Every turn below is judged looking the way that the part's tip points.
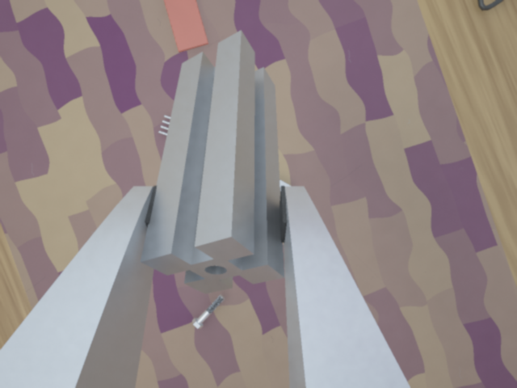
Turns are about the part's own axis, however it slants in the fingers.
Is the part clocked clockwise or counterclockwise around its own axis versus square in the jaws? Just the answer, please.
counterclockwise
